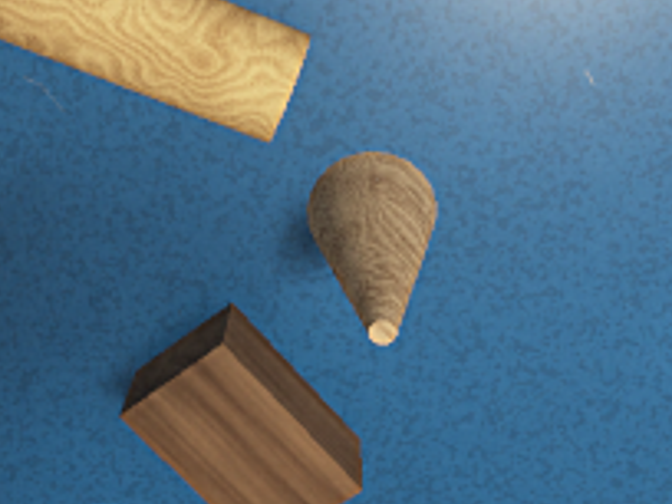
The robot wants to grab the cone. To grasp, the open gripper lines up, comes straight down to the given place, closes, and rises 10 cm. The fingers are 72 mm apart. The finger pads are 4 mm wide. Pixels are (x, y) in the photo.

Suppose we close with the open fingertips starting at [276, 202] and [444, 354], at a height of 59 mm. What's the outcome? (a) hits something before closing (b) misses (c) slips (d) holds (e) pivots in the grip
d
